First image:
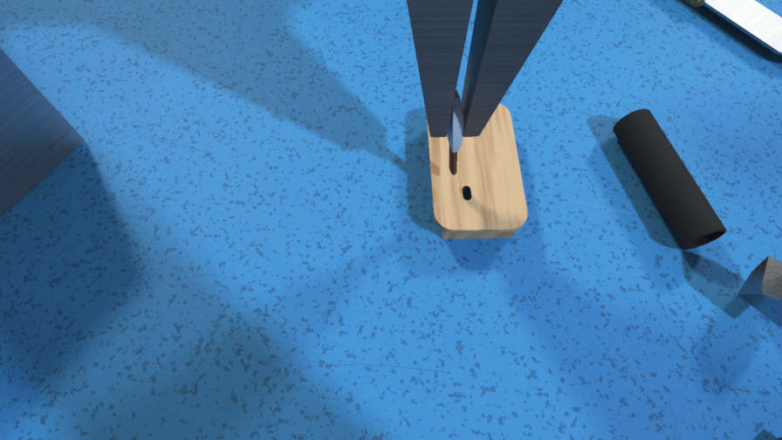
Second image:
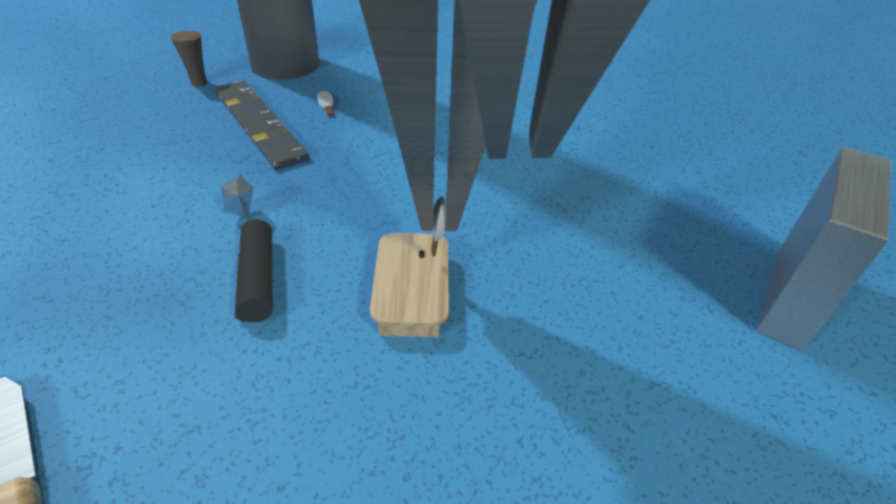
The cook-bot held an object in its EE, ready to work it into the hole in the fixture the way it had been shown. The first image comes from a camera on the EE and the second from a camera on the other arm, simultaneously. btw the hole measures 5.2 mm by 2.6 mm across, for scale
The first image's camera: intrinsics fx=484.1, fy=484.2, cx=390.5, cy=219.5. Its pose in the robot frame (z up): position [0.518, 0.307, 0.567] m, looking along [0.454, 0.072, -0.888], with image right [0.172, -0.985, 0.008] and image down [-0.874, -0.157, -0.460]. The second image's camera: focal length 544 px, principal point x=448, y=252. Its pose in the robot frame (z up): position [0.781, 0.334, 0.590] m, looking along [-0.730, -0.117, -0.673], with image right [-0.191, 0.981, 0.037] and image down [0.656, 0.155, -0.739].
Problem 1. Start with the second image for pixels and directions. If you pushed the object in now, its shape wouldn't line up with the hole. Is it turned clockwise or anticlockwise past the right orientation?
It's turned anticlockwise past it.

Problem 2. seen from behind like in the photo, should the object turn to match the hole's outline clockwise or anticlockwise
clockwise

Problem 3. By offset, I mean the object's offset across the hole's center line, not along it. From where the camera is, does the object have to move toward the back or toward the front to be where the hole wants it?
back

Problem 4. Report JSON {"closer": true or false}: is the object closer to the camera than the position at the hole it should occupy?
{"closer": true}

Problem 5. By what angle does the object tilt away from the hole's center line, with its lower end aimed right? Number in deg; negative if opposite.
-5

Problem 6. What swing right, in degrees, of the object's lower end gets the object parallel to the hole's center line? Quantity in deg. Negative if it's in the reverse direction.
5

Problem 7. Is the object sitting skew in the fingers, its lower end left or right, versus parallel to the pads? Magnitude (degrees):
Left, 5°

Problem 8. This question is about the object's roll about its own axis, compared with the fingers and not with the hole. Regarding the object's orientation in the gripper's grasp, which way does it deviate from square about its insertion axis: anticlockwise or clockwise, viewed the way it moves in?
Anticlockwise

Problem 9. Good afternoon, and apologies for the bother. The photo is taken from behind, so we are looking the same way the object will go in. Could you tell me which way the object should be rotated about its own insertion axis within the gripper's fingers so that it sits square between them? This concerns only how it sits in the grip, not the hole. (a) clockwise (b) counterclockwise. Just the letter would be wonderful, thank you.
a

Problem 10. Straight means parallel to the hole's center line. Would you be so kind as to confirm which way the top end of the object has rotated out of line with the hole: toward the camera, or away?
Toward

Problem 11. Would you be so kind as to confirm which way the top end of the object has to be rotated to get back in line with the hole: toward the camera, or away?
Away
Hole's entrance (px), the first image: x=466, y=193
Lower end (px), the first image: x=452, y=170
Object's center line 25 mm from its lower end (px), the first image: x=453, y=112
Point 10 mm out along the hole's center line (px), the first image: x=471, y=177
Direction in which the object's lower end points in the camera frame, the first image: [0.09, 0.59, 0.80]
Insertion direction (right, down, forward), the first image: [-0.01, 0.46, 0.89]
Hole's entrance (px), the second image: x=421, y=254
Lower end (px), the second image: x=433, y=252
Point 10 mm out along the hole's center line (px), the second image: x=421, y=237
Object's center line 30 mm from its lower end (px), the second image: x=441, y=205
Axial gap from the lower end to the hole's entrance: 6 mm
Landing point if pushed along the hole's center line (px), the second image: x=433, y=262
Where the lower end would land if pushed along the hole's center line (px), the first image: x=450, y=179
